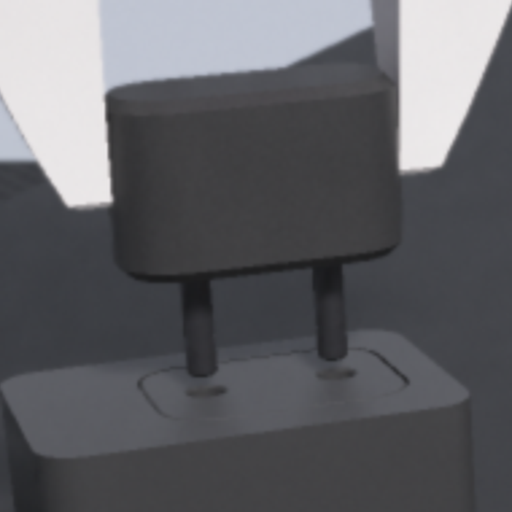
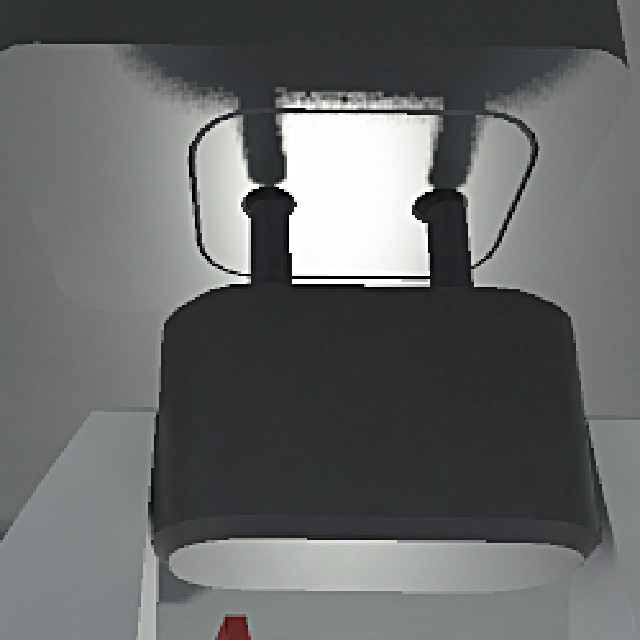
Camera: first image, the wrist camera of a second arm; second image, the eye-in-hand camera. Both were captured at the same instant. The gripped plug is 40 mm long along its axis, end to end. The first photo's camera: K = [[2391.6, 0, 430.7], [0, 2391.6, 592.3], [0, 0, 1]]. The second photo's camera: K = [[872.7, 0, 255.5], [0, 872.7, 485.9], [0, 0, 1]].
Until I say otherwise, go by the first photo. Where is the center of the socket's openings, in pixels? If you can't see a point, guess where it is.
[271, 382]

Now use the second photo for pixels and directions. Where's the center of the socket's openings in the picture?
[354, 205]

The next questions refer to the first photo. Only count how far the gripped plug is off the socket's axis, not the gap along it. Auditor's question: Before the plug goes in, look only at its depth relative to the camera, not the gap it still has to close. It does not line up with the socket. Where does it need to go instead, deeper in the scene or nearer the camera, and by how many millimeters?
Nearer the camera, 2.0 mm

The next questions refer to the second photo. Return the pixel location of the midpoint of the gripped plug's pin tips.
[358, 208]

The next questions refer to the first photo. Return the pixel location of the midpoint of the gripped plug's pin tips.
[268, 365]

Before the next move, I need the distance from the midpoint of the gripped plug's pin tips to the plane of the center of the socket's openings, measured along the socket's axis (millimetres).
1.9

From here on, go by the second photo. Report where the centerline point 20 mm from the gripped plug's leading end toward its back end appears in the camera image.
[364, 374]

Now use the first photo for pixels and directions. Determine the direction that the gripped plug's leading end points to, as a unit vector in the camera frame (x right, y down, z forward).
[0.05, 0.93, 0.36]

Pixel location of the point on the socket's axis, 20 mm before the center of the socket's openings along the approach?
[260, 243]

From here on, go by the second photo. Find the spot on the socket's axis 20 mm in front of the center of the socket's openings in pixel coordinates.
[360, 366]

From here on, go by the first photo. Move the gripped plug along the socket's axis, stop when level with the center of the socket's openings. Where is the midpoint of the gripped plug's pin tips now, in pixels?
[269, 378]

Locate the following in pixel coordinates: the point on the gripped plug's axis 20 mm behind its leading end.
[257, 227]

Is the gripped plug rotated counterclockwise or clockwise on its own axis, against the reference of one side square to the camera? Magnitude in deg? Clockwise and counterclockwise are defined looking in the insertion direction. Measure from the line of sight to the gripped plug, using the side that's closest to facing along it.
11° counterclockwise

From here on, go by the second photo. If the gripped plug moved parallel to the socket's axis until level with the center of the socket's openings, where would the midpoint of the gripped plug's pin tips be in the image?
[357, 194]

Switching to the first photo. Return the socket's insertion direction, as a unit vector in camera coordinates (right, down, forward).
[0.05, 0.93, 0.36]

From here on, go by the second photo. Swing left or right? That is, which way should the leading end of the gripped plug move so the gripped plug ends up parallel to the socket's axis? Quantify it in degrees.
0°
